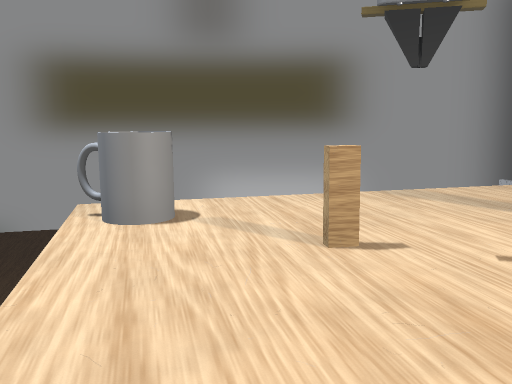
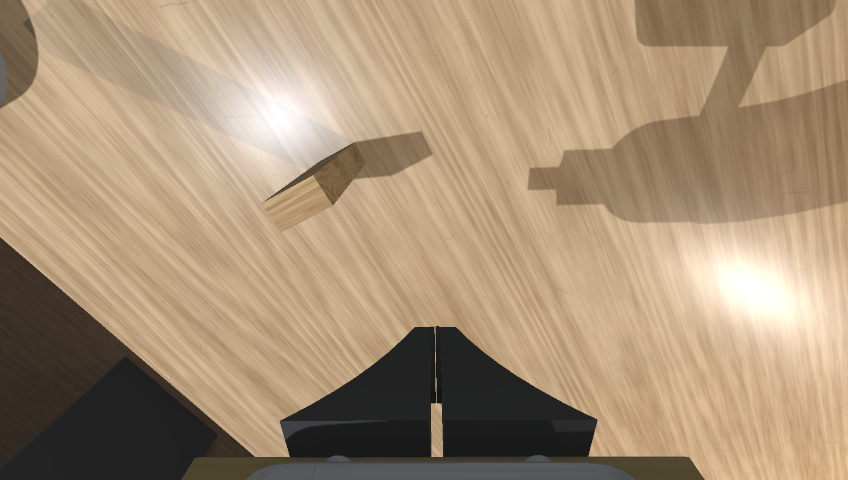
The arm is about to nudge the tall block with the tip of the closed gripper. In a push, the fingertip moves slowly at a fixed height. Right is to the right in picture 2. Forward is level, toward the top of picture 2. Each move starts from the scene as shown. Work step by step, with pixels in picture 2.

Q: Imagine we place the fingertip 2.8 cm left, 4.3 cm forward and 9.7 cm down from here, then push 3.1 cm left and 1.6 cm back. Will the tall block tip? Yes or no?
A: Center of mass: [324, 179]
Path: [379, 141] to [322, 172]
The push is 6.0 cm up, and the edge of the base is 1.5 cm past the center of mass.
Tipping takes table friction over about 0.2, and most tables have more.
Answer: Yes

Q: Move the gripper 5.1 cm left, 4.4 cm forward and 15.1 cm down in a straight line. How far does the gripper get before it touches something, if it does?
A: Path of the gripper's tip: [435, 333] to [355, 126]
Height above the table: 15.6 cm to 0.5 cm
After 9.5 cm, a finger hits the tall block at [332, 205].
Answer: About 9.5 cm
